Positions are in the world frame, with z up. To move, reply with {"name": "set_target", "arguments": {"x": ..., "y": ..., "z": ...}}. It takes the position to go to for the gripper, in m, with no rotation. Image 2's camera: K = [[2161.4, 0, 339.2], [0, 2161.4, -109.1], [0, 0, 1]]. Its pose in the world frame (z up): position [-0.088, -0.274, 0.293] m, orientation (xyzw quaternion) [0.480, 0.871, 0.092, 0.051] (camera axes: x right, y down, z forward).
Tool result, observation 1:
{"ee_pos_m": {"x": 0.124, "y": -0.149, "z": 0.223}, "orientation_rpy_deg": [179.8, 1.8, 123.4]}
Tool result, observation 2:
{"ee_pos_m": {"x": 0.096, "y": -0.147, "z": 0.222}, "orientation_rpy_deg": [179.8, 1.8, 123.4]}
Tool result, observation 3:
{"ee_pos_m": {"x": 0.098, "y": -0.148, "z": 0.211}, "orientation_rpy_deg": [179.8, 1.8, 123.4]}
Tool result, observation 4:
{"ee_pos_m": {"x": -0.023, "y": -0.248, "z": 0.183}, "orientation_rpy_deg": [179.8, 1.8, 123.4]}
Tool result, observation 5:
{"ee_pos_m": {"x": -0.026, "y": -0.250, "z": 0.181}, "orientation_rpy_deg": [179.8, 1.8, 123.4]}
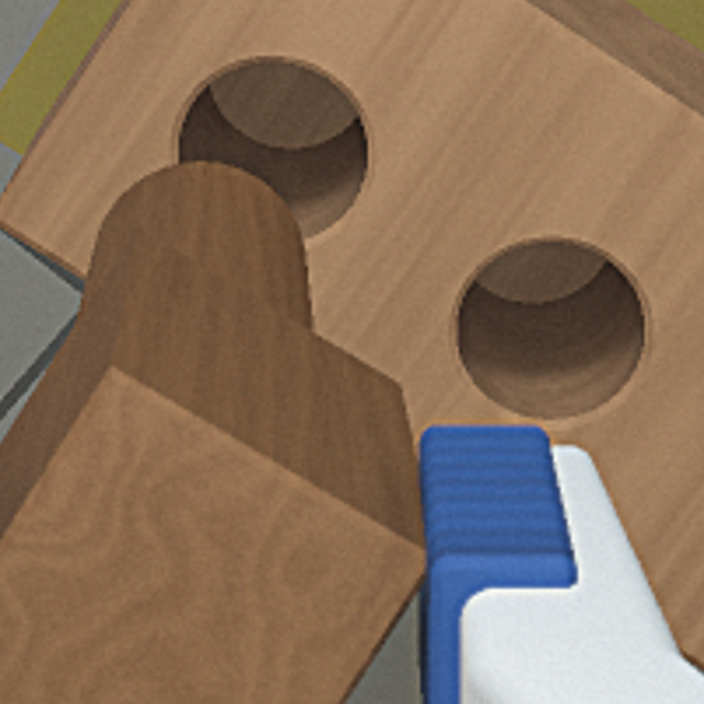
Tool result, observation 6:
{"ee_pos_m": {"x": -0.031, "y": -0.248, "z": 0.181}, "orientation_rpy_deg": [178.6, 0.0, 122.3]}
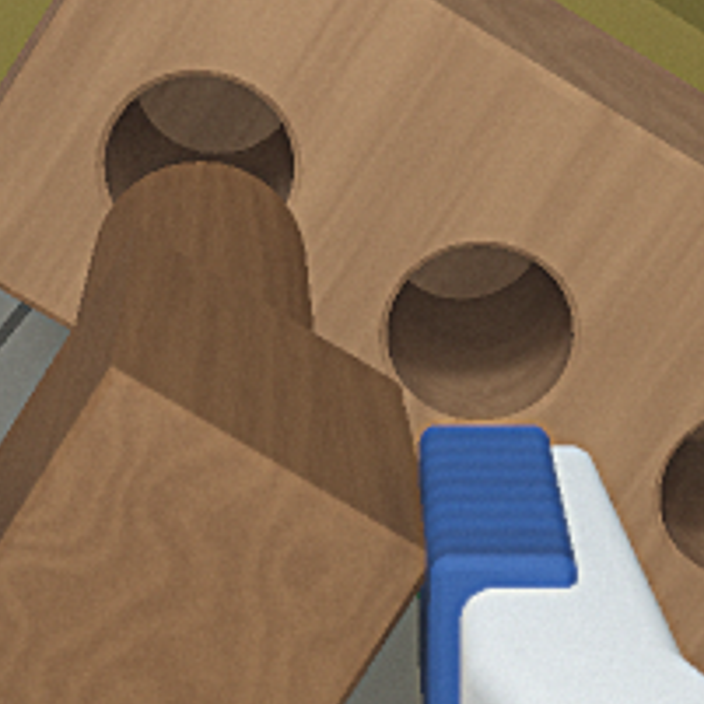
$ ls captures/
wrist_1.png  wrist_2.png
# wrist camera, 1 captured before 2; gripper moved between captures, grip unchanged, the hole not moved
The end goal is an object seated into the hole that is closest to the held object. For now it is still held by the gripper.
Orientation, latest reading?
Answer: [178.6, 0.0, 122.3]
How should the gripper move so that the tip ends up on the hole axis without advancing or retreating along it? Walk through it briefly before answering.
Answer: Now at {"x": -0.031, "y": -0.248, "z": 0.181}
Move by {"x": 0.001, "y": -0.001, "z": 0.000}
x: -0.031 + 0.001 = -0.030
y: -0.248 - 0.001 = -0.249
z: 0.181 + 0.000 = 0.181
So: {"name": "set_target", "arguments": {"x": -0.030, "y": -0.249, "z": 0.181}}
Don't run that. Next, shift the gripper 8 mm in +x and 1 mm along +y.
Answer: {"name": "set_target", "arguments": {"x": -0.023, "y": -0.247, "z": 0.181}}
